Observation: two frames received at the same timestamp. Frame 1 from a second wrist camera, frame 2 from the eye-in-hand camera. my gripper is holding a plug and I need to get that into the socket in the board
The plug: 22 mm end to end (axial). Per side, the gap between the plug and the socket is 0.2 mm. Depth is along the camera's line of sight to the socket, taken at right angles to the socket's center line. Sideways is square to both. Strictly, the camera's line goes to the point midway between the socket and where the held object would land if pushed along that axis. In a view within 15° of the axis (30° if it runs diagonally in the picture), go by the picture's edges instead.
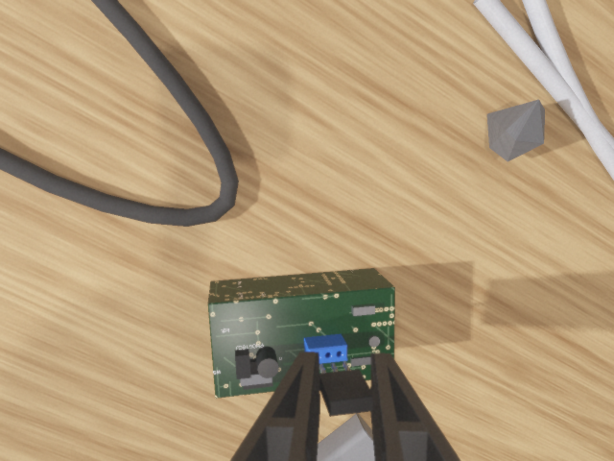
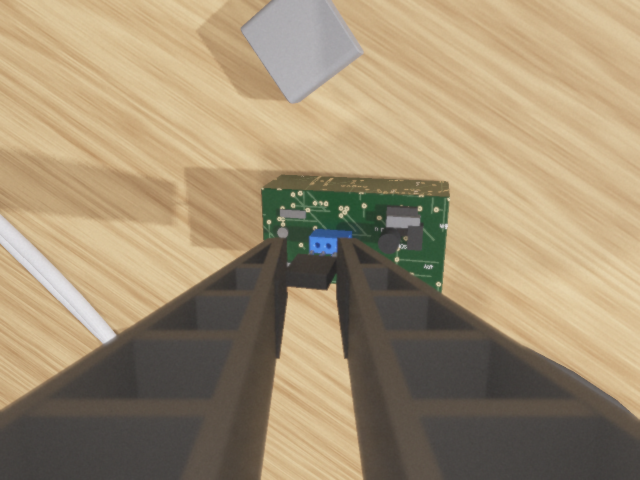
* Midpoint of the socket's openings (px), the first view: (328, 355)
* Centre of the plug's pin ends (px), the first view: (332, 364)
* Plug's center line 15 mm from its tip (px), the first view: (345, 392)
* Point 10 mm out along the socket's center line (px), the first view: (335, 371)
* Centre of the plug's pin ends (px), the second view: (323, 252)
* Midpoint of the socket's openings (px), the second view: (327, 246)
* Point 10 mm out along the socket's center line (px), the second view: (320, 257)
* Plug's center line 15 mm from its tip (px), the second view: (311, 271)
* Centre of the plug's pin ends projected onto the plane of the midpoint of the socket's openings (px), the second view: (327, 246)
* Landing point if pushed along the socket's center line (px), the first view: (328, 355)
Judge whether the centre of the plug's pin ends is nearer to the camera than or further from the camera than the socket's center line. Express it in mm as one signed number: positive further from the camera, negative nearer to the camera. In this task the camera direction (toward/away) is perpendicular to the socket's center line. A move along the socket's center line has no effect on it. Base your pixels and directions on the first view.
0
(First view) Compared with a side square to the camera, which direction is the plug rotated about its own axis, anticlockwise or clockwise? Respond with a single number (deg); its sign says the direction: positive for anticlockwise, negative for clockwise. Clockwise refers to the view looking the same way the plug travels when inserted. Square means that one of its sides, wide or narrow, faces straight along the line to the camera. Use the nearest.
-21
